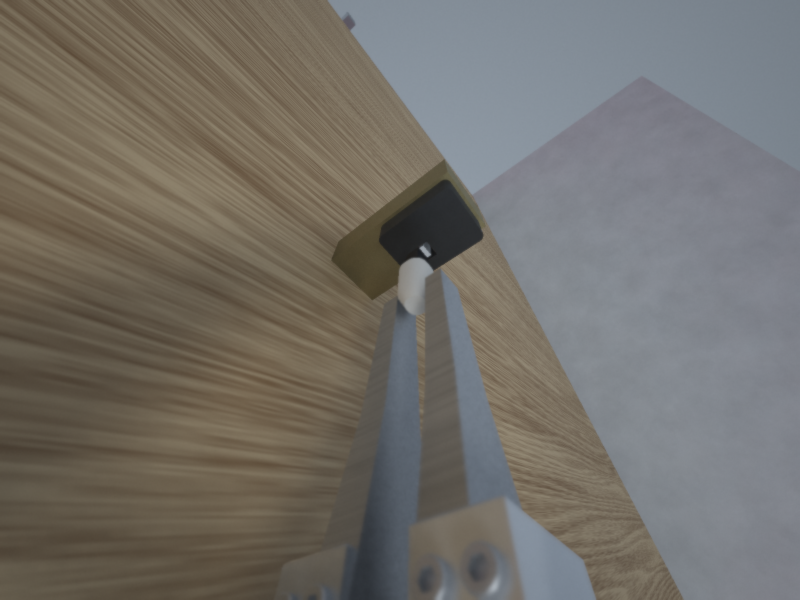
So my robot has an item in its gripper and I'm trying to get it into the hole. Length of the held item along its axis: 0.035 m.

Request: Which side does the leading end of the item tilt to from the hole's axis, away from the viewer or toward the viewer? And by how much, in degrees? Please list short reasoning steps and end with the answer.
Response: If it were straight, the item would be seen about 29° from end-on
It's seen about 29° from end-on
Its back end leans 29 - 29 = 0°
So: 0°

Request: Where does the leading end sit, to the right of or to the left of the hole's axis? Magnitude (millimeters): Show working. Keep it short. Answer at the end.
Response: Leading end at [416, 258], hole at [425, 252]
Gap along the axis ≈ 16.8 mm
Pushed straight in, it lands at [416, 241]
Its miss has a component of 8.8 px to the left
Scale that way ≈ 2.07 px/mm
Offset = 8.8 / 2.07 = 4.3 mm
So: 4.3 mm left

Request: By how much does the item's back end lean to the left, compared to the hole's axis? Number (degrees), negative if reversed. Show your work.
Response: Leading end at [416, 258]
30 mm back along its center line: [416, 297]
If it were straight, that would be at [416, 297]
The difference has a component of 0.0 px to the left
At about 2.7 px/mm, that's 0.0 / 2.7 = 0.0 mm
Its back end leans asin(0.0 / 30) = 0° that way
So: 0

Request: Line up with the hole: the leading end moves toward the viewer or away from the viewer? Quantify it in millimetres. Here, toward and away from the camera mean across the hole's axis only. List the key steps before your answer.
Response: Leading end at [416, 258], hole at [425, 252]
Gap along the axis ≈ 16.8 mm
Pushed straight in, it lands at [416, 241]
Its miss has a component of 11.4 px toward the viewer
Scale that way ≈ 1.86 px/mm
Offset = 11.4 / 1.86 = 6.1 mm
So: 6.1 mm away

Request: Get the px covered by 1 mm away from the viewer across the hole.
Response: 1.8

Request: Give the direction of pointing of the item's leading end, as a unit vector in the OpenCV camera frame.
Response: [0.03, -0.58, 0.81]
